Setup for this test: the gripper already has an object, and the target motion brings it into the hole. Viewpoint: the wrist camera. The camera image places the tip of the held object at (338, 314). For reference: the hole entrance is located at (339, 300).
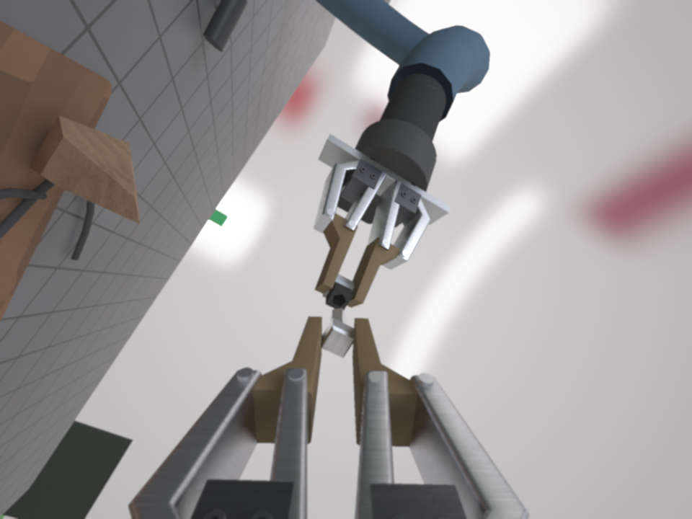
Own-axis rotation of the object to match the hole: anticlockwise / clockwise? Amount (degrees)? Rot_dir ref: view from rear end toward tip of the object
0 degrees
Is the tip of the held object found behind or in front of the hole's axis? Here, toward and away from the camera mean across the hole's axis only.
in front
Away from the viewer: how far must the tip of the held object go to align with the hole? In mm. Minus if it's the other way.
+4
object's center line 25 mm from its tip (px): (338, 342)
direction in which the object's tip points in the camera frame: [-0.02, -0.28, 0.96]
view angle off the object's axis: 27 degrees
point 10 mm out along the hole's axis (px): (339, 308)
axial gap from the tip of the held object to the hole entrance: 25 mm
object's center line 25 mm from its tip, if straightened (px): (339, 343)
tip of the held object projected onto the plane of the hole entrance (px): (336, 294)
